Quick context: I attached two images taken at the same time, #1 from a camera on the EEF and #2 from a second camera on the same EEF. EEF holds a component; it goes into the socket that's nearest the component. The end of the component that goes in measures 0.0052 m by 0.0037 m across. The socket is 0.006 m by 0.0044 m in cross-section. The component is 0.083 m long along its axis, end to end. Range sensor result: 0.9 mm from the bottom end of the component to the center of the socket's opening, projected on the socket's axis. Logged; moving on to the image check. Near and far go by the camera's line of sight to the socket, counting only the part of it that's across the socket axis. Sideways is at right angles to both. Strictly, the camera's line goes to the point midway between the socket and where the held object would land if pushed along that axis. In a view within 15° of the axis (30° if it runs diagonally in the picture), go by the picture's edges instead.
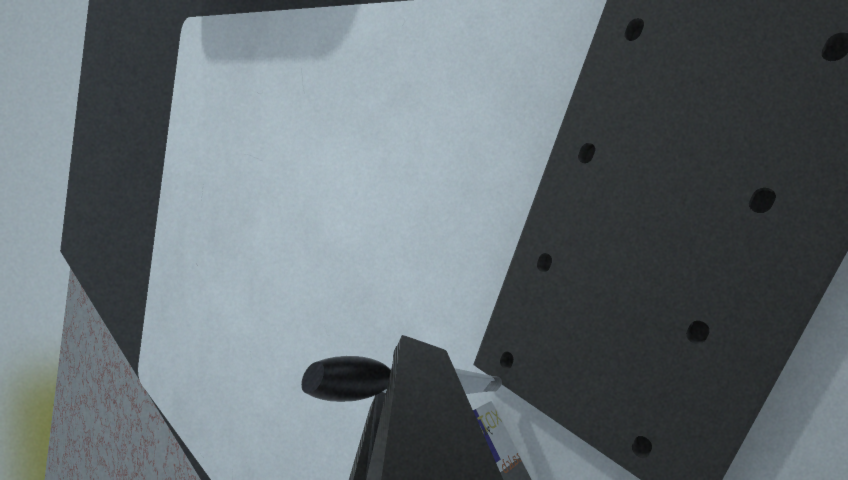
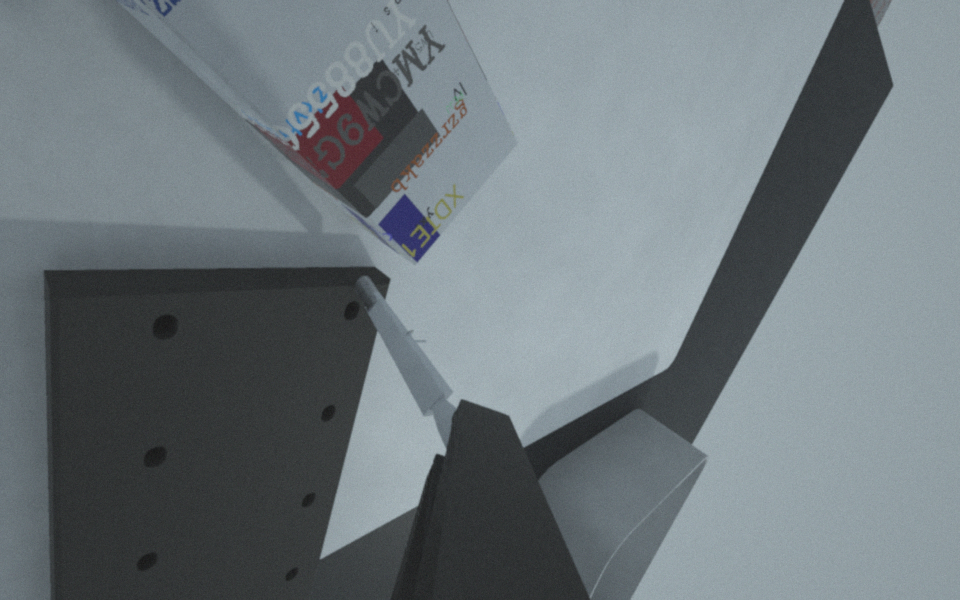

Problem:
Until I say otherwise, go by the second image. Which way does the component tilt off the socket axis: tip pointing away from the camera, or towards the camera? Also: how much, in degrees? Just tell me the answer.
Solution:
Towards, 10°
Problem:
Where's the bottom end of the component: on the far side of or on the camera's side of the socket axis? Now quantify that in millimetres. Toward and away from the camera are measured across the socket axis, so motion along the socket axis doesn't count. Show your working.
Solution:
The second image: tip at [361, 282], socket at [351, 310]
The first image: tip at [495, 383], socket at [506, 360]
Let g be the gap along the axis, d the offset away from the second image's camera, and s the offset downward in the second image
s ≈ -7.2 mm
In the second image it looks -3.4 mm out along the axis: 0.68 g + 0.73 d + 0.03 s = -3.4
In the first image it looks 5.5 mm across the axis (down is positive): -1.0 d - 0.05 s = 5.5
Solving: g = 0.8 mm, d = -5.1 mm
Answer: Camera's side, 5.1 mm
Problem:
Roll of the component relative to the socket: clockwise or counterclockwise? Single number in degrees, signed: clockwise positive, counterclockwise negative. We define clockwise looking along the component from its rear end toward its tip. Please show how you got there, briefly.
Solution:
Across its tip, its midline runs from [356, 289] to [366, 275]
Matched to the socket, that would run from [358, 289] to [364, 275]
So it's rolled about 11° clockwise
Answer: +11
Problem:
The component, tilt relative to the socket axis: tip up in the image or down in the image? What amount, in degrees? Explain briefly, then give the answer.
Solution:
Tip at [361, 282]
30 mm back along its center line: [415, 368]
If it were straight, that would be at [429, 339]
The difference has a component of 30.4 px down in the image
At about 4.38 px/mm, that's 30.4 / 4.38 = 6.9 mm
Its rear end leans asin(6.9 / 30) = 13° that way, so its tip points up in the image
Answer: Up, 13°
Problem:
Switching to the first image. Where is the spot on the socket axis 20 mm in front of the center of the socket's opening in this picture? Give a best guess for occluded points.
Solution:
[472, 373]
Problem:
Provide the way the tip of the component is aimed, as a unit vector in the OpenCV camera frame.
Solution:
[0.52, 0.28, 0.81]
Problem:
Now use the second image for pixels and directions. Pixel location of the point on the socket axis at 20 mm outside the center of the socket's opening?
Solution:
[392, 348]
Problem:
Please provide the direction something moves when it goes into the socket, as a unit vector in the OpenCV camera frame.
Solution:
[-0.67, -0.45, 0.59]
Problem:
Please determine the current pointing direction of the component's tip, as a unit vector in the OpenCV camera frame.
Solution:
[-0.55, -0.69, 0.48]
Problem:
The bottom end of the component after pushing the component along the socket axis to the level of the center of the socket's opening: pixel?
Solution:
[359, 281]
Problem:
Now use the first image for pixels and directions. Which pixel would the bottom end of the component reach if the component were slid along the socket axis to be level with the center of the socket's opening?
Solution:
[496, 383]
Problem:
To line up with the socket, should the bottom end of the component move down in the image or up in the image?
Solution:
Up
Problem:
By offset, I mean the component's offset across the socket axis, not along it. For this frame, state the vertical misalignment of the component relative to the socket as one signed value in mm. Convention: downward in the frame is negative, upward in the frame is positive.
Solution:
-5.3 mm
